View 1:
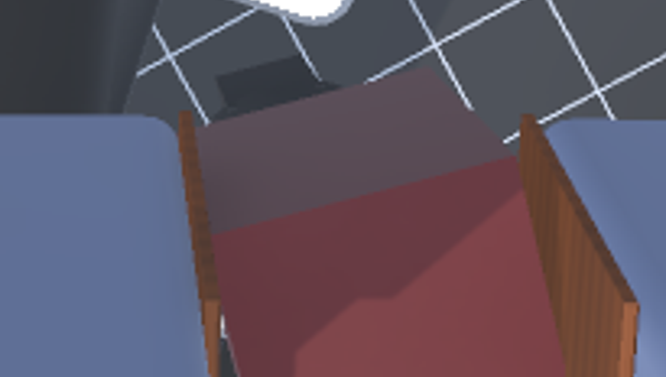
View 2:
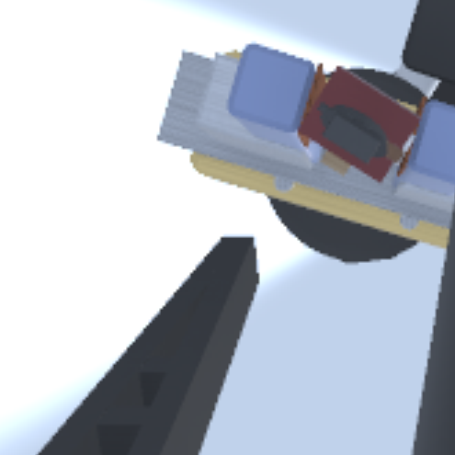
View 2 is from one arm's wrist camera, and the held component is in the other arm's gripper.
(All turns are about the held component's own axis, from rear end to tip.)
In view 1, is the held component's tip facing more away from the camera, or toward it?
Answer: away
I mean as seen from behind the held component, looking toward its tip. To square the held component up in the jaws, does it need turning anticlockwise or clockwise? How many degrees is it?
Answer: 15° clockwise
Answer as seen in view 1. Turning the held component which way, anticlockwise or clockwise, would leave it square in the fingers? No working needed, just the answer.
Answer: clockwise
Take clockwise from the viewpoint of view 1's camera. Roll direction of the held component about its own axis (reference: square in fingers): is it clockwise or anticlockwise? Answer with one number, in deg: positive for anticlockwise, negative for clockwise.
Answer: +15
